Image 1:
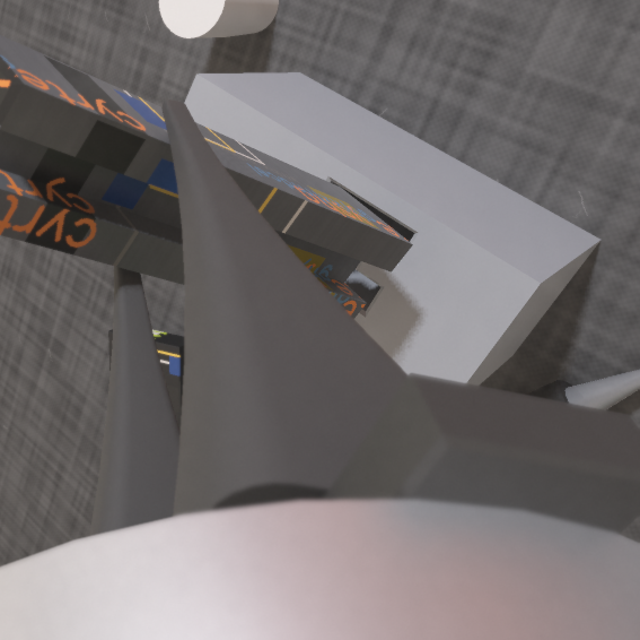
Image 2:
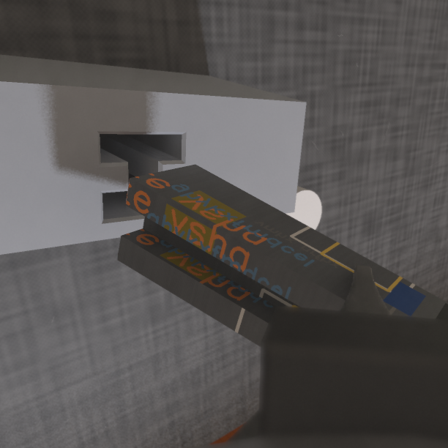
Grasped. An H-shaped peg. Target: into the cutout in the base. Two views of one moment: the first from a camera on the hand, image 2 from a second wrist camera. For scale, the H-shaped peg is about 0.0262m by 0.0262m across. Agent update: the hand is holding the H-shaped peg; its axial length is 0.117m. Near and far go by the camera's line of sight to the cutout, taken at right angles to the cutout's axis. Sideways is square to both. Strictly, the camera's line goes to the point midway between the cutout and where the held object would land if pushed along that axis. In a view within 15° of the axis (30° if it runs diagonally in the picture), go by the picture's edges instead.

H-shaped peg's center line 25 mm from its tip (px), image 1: (285, 235)
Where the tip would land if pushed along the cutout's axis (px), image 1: (375, 246)
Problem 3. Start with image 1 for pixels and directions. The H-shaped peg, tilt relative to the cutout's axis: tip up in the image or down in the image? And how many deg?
23° down
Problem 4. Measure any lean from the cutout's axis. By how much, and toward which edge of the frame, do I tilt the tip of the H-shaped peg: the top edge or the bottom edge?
23° toward the top edge
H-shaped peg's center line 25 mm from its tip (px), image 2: (222, 247)
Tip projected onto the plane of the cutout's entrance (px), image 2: (125, 192)
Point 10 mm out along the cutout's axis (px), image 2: (161, 185)
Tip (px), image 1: (346, 257)
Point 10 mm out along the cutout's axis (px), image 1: (330, 252)
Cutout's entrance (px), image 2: (145, 176)
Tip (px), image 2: (154, 208)
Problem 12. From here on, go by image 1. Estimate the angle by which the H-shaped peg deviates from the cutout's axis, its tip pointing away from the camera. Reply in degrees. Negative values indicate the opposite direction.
0
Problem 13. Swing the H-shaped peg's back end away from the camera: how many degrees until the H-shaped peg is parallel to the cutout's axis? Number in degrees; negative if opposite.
0
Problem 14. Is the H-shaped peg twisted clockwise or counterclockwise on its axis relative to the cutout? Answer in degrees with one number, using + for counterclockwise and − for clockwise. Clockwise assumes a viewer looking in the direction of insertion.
-1
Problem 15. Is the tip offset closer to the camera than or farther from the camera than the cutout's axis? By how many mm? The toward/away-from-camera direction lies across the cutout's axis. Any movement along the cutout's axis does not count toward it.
7.5 mm closer
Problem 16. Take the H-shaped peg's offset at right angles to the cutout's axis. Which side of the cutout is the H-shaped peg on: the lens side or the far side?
the lens side
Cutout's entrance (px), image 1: (346, 246)
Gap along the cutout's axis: 17.6 mm
